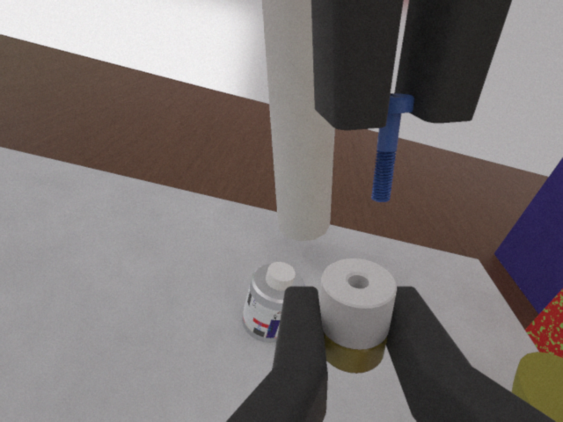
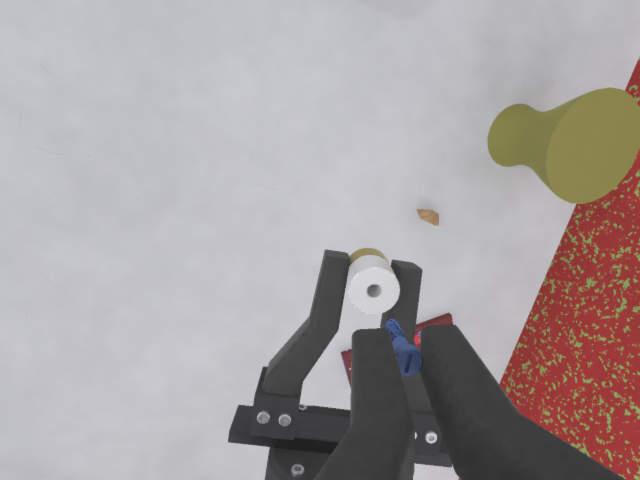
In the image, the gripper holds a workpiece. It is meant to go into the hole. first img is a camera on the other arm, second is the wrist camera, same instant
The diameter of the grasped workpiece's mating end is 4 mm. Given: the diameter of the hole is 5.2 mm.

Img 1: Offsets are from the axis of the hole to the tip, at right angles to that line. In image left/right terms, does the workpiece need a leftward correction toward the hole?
Yes
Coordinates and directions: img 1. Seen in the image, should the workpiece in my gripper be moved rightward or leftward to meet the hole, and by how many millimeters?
Leftward, 2 mm
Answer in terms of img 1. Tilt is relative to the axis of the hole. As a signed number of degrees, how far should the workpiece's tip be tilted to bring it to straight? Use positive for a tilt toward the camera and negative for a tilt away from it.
-3°
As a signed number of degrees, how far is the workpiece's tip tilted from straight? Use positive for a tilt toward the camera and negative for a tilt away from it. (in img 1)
+3°
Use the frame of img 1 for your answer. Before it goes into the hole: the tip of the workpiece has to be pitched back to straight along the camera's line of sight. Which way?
Away from the lens
